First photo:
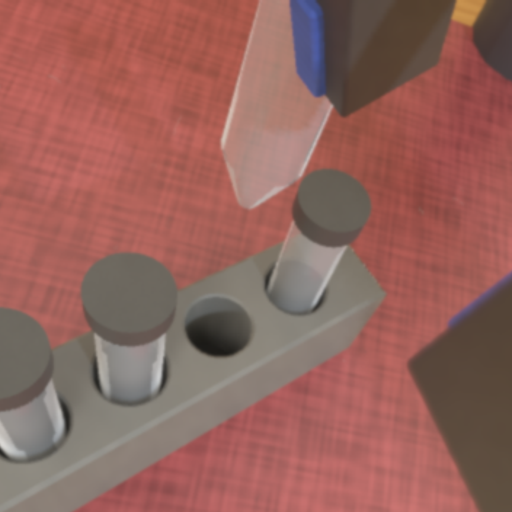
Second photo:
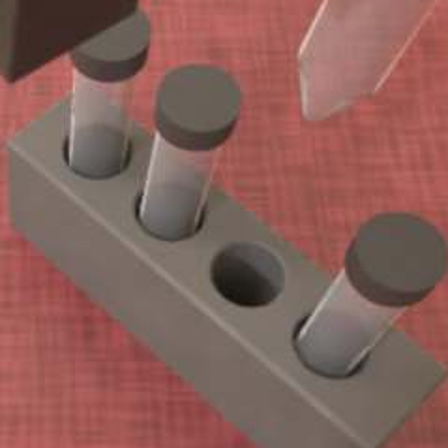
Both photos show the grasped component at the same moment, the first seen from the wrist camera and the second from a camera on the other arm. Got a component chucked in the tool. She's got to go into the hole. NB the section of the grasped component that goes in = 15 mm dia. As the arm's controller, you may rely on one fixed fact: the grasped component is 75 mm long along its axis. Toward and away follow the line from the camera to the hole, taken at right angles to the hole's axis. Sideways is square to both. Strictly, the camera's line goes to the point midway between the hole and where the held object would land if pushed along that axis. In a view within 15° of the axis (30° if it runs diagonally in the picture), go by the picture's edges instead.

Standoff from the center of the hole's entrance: 57.5 mm
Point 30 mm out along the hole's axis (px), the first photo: (234, 269)
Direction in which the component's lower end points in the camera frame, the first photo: [-0.36, 0.43, 0.83]
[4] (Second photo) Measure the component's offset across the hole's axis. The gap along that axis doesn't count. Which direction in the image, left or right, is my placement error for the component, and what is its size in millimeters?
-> Left, 1.7 mm
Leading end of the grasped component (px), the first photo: (247, 200)
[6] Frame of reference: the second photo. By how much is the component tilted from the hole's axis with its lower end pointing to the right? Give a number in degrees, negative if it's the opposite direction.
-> -4.3
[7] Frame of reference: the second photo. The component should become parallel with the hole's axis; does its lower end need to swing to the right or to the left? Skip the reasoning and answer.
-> Right
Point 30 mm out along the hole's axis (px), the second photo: (281, 203)
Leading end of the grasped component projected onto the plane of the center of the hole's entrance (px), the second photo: (242, 269)
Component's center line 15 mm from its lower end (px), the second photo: (345, 57)
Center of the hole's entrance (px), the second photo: (248, 273)
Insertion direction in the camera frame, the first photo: [-0.30, 0.40, 0.87]
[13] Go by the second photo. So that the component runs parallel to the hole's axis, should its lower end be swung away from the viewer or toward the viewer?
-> Toward
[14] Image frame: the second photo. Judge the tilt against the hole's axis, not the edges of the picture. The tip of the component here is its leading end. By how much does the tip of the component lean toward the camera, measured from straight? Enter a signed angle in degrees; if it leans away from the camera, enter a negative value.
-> -1.9°
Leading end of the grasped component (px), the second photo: (313, 113)
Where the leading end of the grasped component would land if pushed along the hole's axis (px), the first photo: (214, 328)
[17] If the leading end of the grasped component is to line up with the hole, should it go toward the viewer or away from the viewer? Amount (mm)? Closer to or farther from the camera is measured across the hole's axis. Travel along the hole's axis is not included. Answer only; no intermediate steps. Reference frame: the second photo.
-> Toward, 0.4 mm
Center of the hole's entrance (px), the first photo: (219, 325)
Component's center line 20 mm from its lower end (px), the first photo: (273, 125)
